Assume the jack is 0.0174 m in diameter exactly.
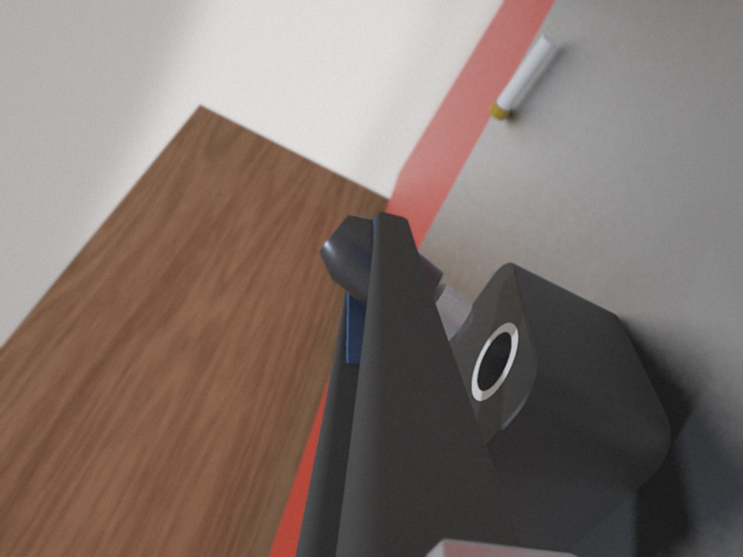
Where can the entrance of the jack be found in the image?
(494, 361)
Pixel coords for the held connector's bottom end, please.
(459, 332)
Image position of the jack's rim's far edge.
(483, 355)
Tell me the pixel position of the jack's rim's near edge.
(505, 367)
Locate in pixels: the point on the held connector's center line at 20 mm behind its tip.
(402, 287)
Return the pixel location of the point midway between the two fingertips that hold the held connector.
(374, 254)
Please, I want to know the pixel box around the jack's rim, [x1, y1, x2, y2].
[477, 331, 512, 391]
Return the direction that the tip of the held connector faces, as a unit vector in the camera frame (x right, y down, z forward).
[0.78, 0.62, 0.05]
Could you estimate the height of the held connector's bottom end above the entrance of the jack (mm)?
10.9
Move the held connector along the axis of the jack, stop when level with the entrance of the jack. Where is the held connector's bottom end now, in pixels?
(493, 349)
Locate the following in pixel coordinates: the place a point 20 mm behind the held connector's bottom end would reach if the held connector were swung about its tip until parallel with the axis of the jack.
(394, 302)
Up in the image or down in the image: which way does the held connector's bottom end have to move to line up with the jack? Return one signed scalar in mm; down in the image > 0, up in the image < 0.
+2.9
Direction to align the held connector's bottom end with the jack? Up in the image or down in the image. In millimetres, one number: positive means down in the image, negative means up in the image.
+2.9
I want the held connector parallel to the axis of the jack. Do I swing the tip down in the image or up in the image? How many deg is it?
13 deg up
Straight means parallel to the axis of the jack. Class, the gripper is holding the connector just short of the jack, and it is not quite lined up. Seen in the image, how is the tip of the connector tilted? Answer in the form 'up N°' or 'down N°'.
down 13°
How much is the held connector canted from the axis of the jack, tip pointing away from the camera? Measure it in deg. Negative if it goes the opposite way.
-5
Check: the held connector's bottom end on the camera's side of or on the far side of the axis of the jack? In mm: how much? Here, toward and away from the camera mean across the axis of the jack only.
3.9 mm to the far side
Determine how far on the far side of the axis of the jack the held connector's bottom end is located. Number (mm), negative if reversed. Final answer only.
+3.9
